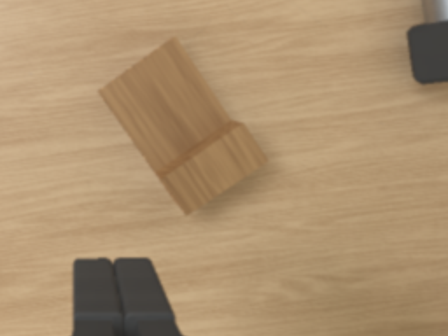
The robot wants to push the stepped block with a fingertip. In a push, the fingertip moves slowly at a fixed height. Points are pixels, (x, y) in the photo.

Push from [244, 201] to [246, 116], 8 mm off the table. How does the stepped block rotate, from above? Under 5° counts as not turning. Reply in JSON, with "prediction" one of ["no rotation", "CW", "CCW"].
{"prediction": "CCW"}
